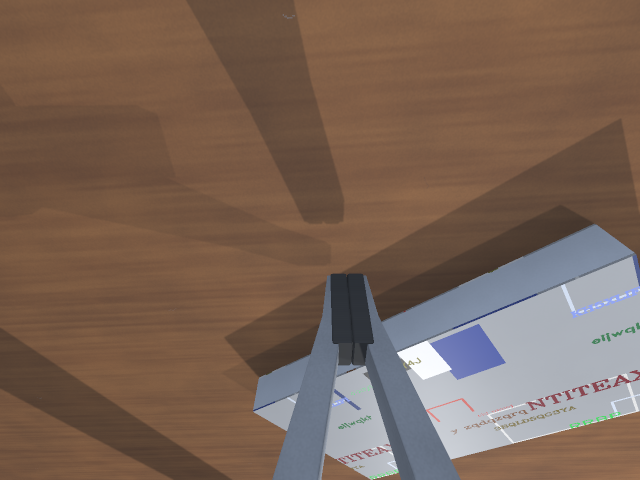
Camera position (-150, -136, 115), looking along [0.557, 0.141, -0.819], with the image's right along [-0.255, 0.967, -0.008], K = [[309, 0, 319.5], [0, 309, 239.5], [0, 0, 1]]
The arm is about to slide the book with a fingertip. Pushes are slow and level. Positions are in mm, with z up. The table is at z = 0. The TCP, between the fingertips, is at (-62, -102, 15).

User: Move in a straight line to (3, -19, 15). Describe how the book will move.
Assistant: It slides along with almost no turn.

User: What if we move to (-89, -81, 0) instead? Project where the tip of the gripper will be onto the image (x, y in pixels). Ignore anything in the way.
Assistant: (407, 225)
